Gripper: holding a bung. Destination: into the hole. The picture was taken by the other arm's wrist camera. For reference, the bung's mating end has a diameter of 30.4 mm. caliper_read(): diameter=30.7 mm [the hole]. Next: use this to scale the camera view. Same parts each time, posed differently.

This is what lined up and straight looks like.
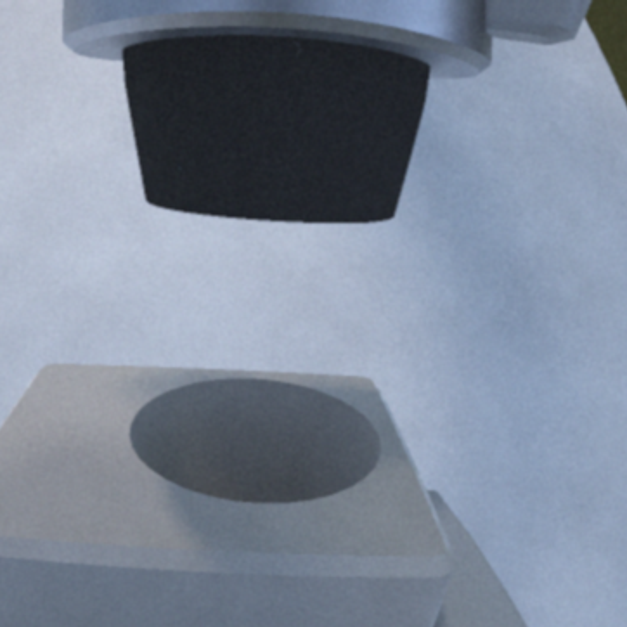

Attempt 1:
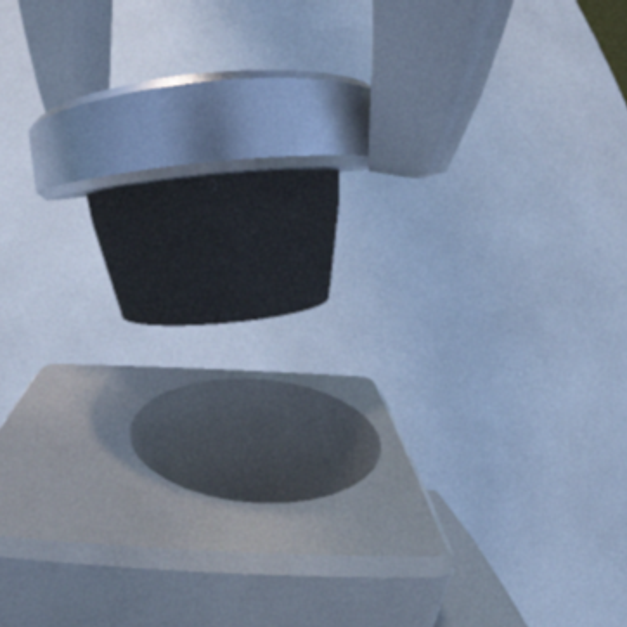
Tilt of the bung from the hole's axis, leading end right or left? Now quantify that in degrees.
8° right
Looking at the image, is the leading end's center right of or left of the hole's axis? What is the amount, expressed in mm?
4.7 mm left
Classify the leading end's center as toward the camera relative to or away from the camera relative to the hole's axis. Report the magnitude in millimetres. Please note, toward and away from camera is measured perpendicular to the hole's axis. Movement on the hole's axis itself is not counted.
9.2 mm away
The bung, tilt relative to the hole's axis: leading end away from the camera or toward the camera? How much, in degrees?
7° toward

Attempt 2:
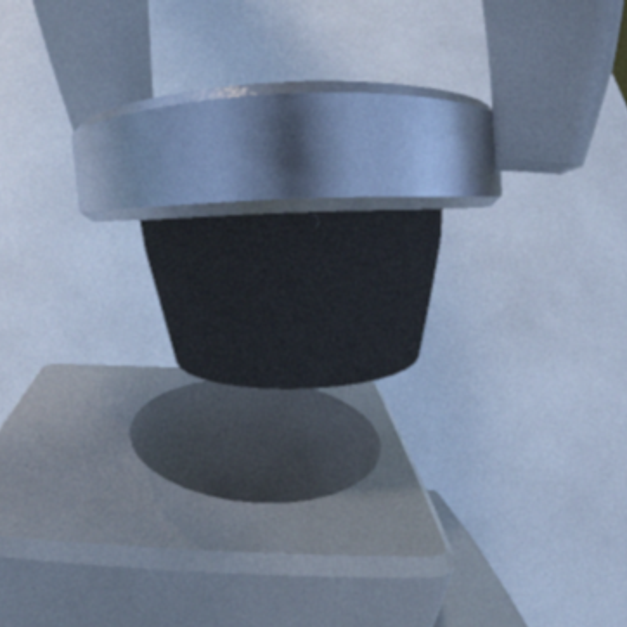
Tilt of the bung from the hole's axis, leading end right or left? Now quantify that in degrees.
7° right
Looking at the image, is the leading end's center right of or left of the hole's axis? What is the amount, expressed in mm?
3.9 mm right
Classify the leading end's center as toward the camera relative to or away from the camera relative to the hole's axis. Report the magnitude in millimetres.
3.5 mm toward
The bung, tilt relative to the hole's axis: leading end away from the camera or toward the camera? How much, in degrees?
6° toward

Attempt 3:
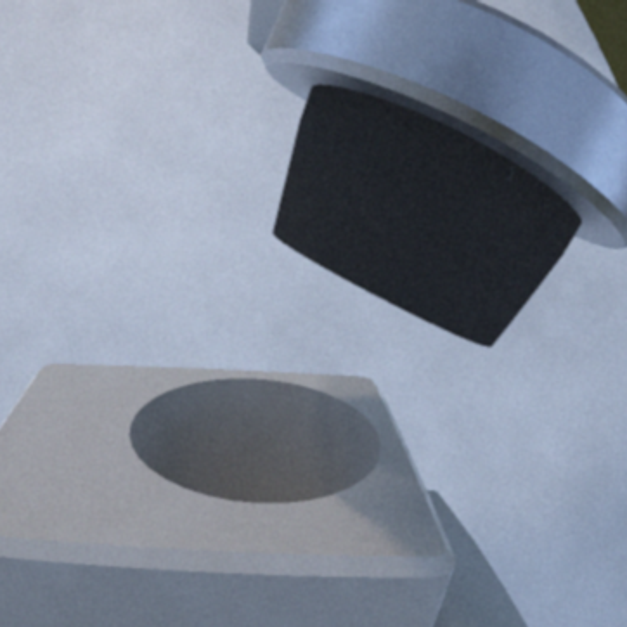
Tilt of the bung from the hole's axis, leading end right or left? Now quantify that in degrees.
20° left
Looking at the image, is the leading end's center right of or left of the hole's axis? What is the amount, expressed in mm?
12.8 mm right
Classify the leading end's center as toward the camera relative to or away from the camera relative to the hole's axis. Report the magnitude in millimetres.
1.1 mm toward
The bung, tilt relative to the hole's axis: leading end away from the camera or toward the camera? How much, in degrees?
6° toward

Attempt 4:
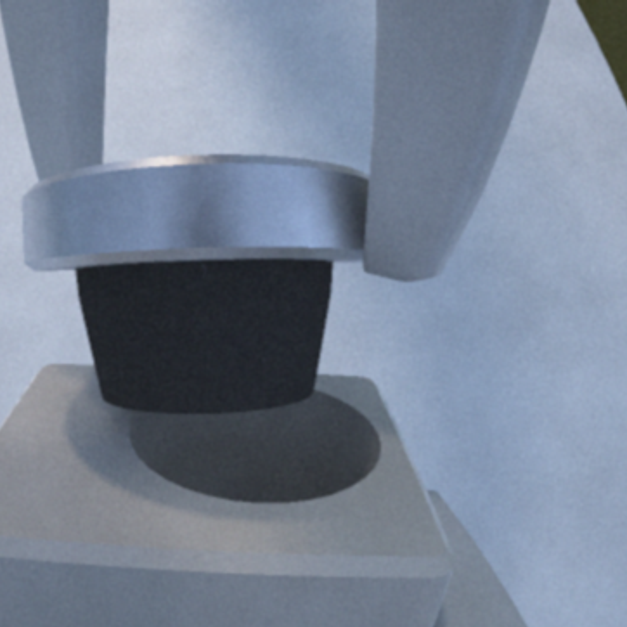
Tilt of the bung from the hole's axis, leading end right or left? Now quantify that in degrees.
4° right
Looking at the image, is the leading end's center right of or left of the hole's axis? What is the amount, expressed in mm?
6.2 mm left
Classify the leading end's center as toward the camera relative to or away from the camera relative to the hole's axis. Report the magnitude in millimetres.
3.3 mm away
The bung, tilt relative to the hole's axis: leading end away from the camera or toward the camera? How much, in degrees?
14° toward

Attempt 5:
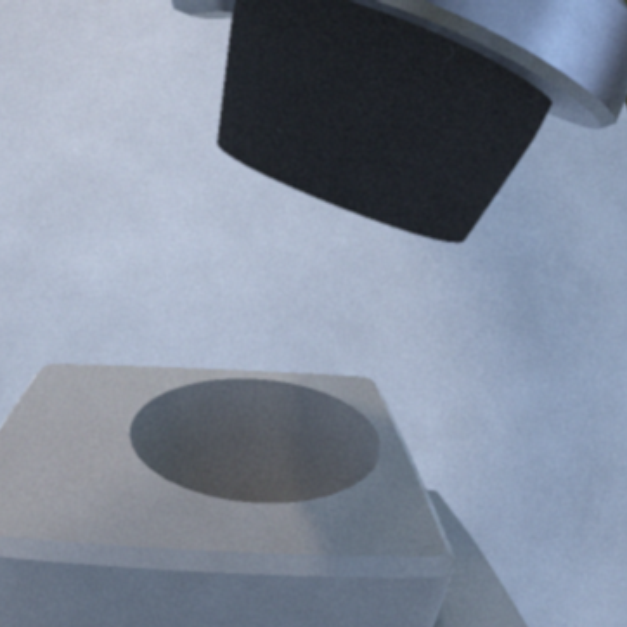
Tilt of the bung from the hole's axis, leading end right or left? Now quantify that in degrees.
16° left
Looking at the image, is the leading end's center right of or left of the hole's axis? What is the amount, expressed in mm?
7.4 mm right
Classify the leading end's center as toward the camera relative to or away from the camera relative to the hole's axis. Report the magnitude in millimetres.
3.3 mm toward
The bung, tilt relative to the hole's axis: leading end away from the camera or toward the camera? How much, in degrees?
5° away
